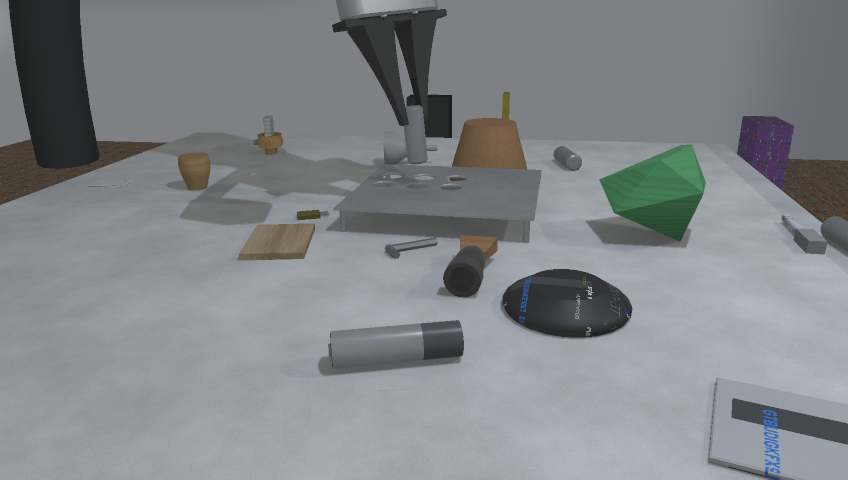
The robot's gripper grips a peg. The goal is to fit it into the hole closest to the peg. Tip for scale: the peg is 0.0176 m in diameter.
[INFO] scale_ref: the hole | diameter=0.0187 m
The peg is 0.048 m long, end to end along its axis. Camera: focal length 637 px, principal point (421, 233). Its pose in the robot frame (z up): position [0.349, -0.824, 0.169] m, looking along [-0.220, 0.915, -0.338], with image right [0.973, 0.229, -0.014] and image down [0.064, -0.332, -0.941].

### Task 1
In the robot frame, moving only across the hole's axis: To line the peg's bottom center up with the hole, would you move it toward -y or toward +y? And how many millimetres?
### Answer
Hard to tell from this view: somewhere between 5.0 mm -y and 6.0 mm +y. I'd look again from closer, or from another side.

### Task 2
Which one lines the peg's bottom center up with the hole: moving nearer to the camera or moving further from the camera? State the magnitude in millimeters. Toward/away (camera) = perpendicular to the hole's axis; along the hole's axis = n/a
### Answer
Hard to tell from this view: probably between 13.0 mm nearer and 2.0 mm further. I'd look again from closer, or from another side.

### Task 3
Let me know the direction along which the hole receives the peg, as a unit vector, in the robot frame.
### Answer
[0.00, 0.00, -1.00]

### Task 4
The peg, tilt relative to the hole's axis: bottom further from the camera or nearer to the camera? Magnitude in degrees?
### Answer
nearer, 3 degrees

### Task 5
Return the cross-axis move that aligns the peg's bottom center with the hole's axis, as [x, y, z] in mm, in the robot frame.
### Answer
[-0.4, -3.5, 0.0]

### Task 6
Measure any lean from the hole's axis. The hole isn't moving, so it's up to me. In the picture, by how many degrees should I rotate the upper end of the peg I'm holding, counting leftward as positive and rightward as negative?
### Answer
-5°

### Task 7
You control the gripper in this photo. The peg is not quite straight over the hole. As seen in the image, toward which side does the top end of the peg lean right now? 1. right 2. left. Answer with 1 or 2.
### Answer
2
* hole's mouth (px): (416, 185)
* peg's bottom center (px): (417, 162)
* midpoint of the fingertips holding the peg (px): (414, 122)
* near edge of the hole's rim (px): (416, 188)
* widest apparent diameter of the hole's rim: 21 px
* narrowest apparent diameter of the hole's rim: 6 px
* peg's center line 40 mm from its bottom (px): (413, 116)
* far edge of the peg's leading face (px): (417, 161)
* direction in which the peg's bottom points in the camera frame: [0.10, 0.95, 0.29]
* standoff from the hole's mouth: 19.4 mm
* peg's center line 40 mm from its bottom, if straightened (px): (417, 116)
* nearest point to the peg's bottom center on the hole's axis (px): (416, 163)
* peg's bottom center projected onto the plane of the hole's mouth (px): (418, 184)
